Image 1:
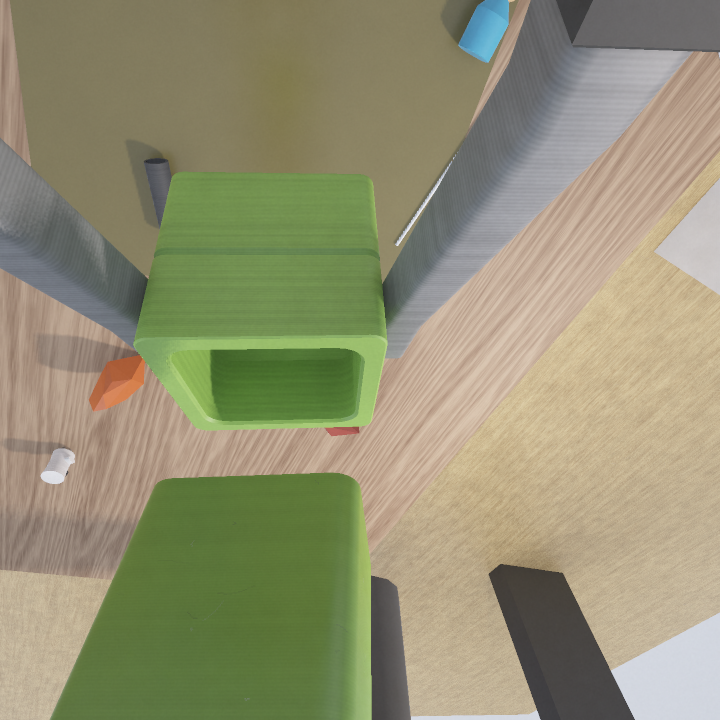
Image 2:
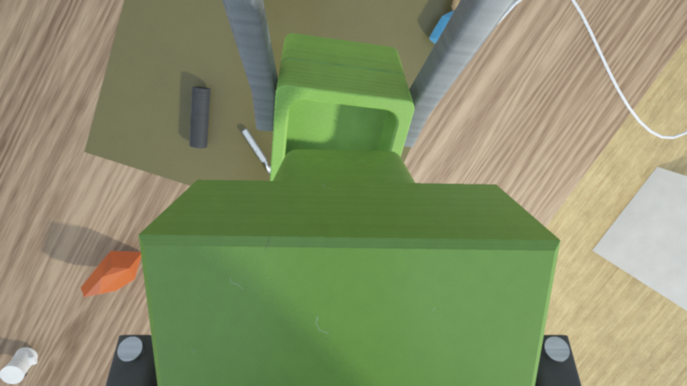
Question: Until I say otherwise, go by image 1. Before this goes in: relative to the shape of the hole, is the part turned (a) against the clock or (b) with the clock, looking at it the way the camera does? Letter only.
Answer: a
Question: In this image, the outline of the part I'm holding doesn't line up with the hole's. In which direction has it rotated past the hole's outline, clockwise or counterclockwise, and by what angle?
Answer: Counterclockwise, 7°.
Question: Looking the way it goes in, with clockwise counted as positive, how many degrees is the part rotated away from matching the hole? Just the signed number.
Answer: -7
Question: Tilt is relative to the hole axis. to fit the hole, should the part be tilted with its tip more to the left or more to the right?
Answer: left
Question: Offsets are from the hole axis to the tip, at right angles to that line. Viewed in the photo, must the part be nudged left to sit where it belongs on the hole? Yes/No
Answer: Yes
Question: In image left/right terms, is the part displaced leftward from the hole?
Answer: No
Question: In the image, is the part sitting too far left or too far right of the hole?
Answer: Right
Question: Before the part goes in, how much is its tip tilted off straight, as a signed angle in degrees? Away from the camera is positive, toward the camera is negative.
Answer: +22°
